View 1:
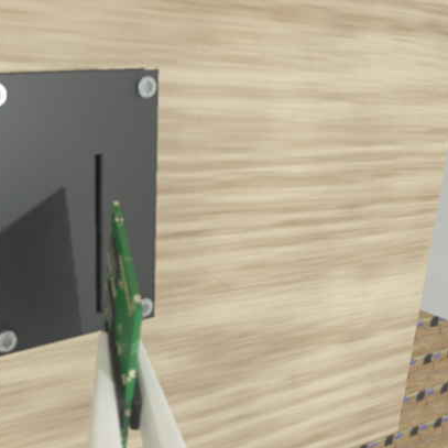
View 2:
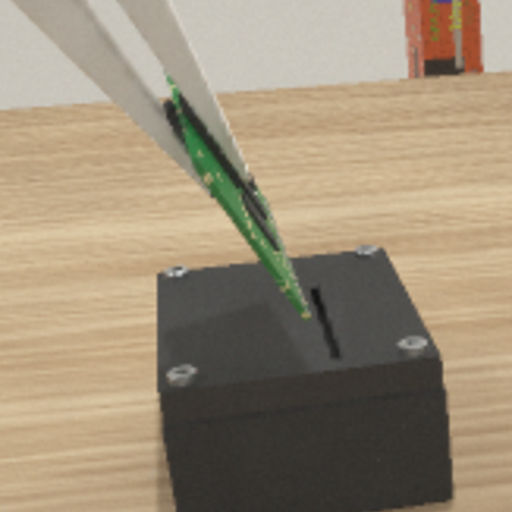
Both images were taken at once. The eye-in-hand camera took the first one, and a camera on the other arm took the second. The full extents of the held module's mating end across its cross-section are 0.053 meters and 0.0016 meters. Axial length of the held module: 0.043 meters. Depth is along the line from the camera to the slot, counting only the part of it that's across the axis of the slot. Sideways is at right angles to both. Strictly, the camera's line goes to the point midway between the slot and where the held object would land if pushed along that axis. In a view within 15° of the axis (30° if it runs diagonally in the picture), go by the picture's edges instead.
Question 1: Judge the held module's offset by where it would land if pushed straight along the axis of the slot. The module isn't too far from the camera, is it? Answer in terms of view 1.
No, it isn't.

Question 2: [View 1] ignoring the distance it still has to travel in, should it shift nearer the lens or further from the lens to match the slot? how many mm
further from the lens, 2.3 mm

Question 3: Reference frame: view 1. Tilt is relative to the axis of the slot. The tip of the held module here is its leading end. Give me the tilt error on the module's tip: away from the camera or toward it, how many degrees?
Away from the camera, 13°

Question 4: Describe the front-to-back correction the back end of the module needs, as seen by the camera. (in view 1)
Leaning away from the camera

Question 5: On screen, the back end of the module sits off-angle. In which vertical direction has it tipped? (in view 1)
Down

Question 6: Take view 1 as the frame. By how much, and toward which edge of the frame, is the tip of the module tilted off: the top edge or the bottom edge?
27° toward the top edge

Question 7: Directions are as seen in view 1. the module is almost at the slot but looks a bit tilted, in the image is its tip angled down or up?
its tip is angled up.

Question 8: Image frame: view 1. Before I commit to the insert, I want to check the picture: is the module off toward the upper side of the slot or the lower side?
It's off toward the lower side in the picture.
